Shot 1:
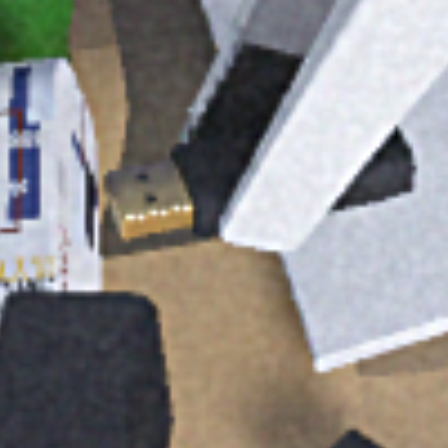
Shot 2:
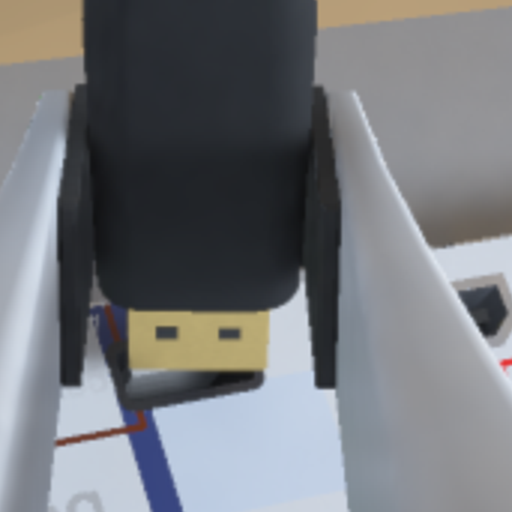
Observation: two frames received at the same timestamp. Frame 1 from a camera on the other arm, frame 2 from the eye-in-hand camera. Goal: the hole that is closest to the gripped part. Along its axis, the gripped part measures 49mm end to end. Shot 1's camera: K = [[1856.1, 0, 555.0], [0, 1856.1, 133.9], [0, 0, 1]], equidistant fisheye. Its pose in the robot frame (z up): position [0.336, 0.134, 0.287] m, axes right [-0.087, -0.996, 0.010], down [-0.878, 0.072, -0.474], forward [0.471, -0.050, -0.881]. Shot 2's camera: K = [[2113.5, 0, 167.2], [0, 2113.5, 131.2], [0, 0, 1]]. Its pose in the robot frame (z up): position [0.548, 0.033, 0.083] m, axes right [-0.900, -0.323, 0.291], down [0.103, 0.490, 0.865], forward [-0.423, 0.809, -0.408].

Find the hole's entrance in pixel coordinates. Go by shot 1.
(90, 207)

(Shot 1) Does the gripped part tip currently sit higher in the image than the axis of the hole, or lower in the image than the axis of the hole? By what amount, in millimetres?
0.0 mm

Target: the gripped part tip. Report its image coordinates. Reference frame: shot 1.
(112, 205)

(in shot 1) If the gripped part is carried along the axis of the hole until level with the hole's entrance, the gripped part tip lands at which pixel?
(90, 207)

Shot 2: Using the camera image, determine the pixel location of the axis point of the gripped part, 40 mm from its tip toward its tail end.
(199, 36)

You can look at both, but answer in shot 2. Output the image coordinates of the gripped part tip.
(198, 349)

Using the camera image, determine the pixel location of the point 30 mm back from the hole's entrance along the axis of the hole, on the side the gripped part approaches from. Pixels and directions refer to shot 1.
(274, 188)

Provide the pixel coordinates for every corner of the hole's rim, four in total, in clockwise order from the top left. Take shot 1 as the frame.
(86, 166), (93, 180), (93, 248), (87, 235)

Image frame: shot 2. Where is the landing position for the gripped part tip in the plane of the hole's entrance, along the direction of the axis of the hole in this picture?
(185, 366)

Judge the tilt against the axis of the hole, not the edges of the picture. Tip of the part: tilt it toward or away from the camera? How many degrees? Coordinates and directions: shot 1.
Away, 19.5°

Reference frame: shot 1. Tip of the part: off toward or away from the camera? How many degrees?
Toward, 19.5°

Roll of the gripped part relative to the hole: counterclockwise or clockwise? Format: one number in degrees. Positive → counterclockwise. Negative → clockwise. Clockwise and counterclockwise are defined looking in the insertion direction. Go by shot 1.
-19.8

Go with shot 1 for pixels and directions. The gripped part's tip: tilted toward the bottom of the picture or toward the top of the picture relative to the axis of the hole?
down

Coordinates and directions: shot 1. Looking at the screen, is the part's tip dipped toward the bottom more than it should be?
Yes

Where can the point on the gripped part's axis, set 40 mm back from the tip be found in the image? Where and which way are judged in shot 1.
(346, 160)

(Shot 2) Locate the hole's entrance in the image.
(185, 366)

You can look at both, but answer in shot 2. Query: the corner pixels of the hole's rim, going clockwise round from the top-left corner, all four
(114, 352), (239, 330), (256, 379), (129, 403)
